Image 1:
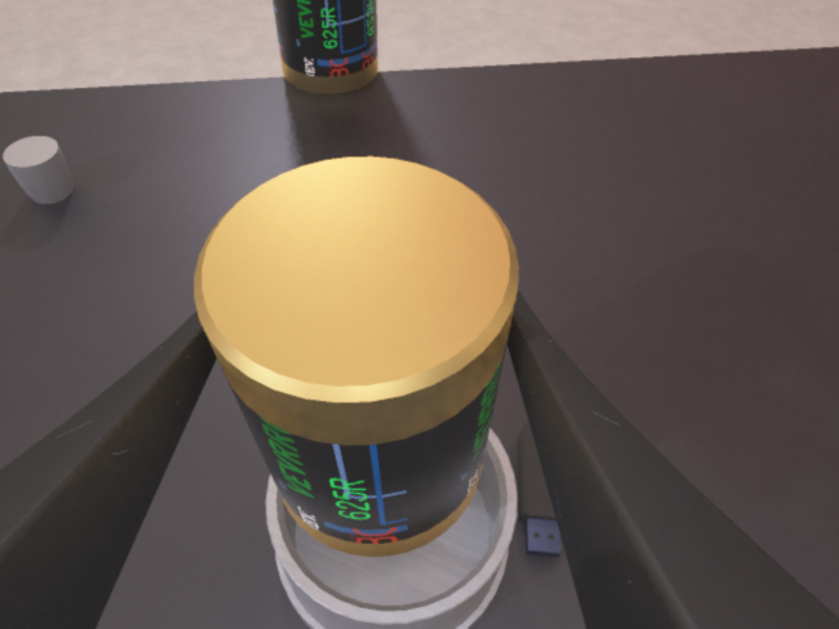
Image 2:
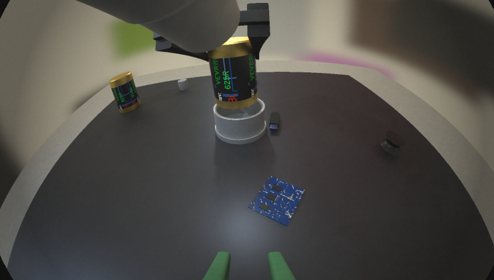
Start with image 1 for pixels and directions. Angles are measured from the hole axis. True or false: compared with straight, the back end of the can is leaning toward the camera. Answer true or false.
true
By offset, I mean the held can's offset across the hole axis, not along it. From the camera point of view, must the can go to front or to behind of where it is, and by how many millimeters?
To front, 9.0 mm
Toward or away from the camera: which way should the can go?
Toward the camera
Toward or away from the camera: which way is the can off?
Away from the camera
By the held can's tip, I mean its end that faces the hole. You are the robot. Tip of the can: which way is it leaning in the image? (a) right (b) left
a
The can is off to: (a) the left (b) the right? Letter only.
a
